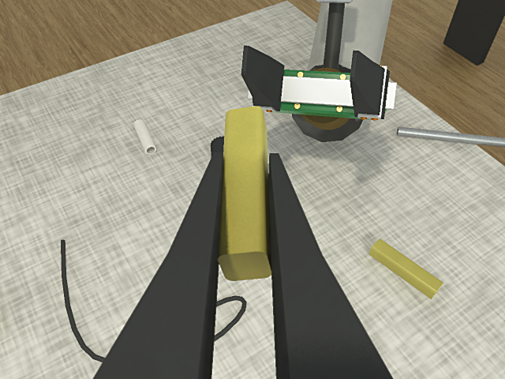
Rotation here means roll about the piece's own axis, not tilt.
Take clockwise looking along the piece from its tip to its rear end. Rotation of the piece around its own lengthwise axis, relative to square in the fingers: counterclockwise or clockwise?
clockwise

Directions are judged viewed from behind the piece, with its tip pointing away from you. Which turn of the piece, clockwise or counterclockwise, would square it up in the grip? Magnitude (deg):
clockwise, 11°
